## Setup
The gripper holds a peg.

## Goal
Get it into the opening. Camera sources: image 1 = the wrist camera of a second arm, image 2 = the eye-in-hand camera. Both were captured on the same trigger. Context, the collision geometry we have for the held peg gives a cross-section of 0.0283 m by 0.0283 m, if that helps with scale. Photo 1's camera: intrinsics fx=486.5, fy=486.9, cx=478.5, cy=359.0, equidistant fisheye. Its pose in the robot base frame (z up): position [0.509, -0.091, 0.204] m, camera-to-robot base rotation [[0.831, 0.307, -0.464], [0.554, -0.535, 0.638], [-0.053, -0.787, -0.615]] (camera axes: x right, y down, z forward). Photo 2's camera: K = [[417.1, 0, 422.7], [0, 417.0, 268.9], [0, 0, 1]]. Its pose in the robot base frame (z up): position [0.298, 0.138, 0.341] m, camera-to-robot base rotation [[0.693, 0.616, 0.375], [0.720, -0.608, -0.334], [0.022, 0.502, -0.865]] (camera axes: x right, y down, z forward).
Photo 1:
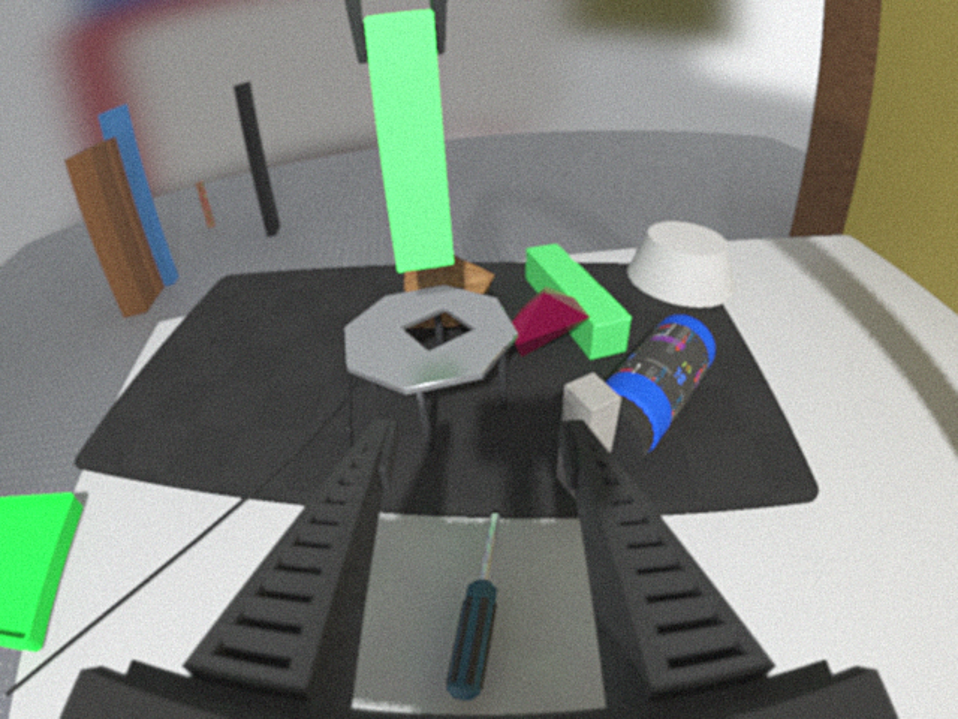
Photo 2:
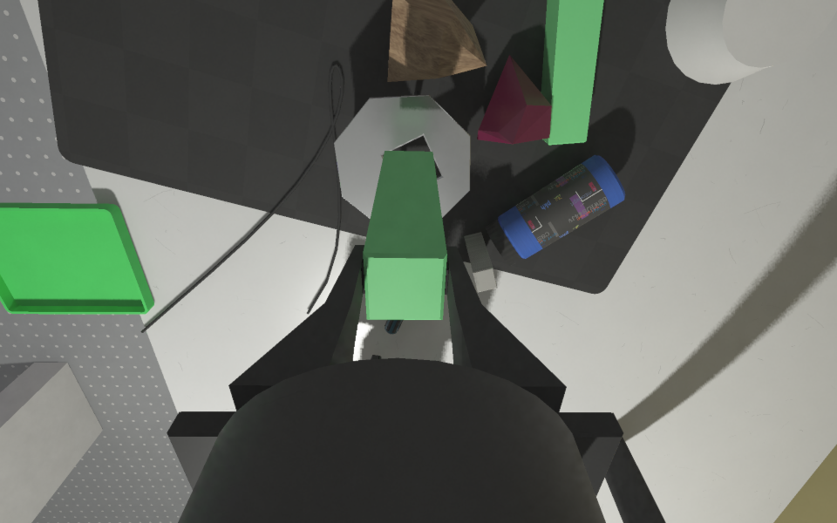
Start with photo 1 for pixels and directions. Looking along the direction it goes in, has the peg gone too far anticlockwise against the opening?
No
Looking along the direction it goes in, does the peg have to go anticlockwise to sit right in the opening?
Yes
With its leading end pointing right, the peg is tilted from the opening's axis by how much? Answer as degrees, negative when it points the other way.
0
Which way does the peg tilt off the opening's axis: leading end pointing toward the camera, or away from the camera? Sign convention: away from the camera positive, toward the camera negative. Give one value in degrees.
+1
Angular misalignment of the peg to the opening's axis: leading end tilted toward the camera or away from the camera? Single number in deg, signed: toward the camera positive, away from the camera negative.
-1
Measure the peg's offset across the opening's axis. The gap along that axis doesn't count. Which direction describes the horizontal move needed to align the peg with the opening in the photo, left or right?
Right
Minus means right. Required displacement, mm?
-2.8 mm
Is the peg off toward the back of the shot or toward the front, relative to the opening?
Toward the back
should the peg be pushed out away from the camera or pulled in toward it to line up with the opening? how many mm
pulled in toward the camera, 6.8 mm
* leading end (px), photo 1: [423, 257]
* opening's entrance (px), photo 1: [437, 326]
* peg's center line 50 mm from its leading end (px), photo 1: [412, 167]
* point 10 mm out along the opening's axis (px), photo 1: [435, 311]
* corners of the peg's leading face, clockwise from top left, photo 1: [398, 250], [444, 243], [451, 264], [400, 272]
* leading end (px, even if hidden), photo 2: [408, 173]
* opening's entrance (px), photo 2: [412, 166]
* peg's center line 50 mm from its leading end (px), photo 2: [407, 206]
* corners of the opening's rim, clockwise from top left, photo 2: [382, 155], [423, 135], [441, 176], [402, 194]
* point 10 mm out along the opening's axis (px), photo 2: [412, 170]
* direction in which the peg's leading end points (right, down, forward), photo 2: [-0.02, -0.52, 0.85]
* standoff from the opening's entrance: 40.3 mm
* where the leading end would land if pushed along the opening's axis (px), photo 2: [409, 156]
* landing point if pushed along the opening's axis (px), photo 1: [431, 320]
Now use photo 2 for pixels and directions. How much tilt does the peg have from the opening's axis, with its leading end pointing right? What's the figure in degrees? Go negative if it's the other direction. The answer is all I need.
0
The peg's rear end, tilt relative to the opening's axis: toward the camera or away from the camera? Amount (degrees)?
away, 1°
